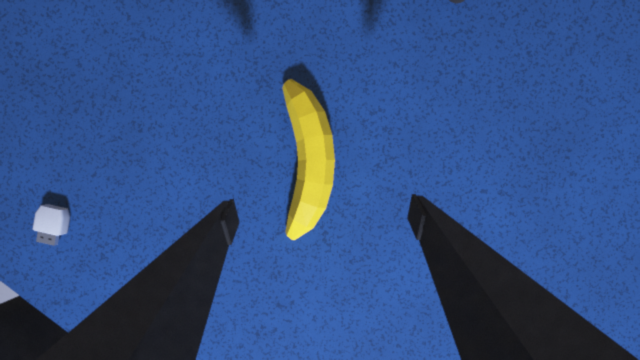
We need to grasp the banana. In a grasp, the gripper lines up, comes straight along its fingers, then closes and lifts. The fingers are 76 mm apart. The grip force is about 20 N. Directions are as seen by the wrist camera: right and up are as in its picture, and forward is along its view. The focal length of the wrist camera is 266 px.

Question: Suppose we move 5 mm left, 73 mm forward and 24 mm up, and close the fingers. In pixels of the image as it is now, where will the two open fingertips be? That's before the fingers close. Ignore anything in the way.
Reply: (261, 165) and (367, 162)

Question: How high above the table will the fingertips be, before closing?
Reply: 12 mm

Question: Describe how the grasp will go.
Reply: It's held firmly, and lifts cleanly.

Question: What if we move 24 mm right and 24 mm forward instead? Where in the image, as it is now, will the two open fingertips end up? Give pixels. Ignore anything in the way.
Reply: (296, 205) and (439, 201)

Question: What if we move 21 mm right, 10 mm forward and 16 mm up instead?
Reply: (287, 174) and (446, 170)

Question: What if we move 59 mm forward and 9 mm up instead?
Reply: (264, 186) and (378, 183)
